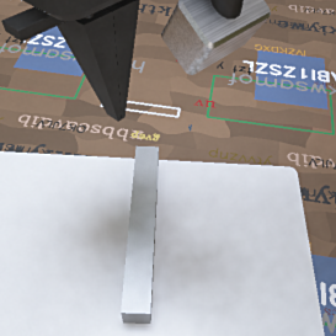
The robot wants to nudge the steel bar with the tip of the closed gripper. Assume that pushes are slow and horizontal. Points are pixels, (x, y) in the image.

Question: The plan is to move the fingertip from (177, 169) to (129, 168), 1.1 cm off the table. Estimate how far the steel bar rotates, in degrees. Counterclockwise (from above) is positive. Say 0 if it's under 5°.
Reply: 20
